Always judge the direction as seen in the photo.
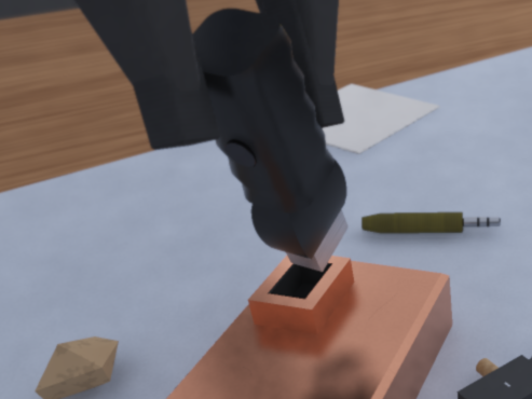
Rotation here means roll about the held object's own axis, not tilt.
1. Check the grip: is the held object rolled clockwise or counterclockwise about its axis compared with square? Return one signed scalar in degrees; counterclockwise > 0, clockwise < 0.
4
